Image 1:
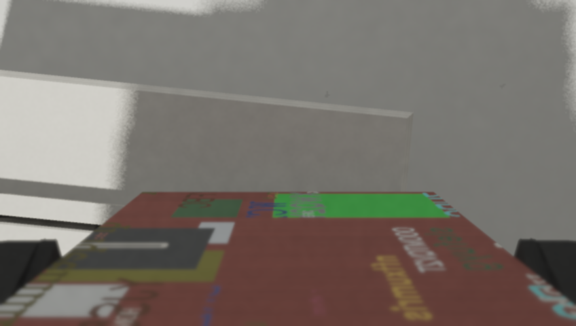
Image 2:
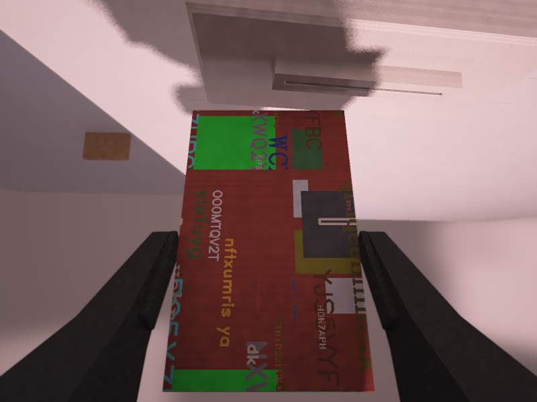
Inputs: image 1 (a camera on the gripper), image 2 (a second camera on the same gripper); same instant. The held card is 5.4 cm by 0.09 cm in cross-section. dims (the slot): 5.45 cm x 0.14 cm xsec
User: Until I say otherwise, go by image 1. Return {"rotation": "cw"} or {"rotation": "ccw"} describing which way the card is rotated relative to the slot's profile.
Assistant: {"rotation": "ccw"}
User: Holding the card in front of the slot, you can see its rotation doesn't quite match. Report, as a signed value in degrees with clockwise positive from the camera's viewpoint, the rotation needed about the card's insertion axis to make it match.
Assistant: +6 degrees
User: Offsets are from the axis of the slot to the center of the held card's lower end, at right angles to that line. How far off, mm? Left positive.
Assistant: -32.6 mm
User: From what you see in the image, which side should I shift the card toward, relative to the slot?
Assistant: The left
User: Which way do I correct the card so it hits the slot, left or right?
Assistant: left
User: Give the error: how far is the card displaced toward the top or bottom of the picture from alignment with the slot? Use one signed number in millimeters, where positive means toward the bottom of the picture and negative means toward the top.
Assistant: -6.9 mm
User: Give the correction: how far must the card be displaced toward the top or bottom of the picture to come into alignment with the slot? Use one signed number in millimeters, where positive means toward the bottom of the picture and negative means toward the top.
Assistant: +6.9 mm
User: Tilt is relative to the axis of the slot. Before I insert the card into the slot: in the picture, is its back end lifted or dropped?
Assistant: Dropped
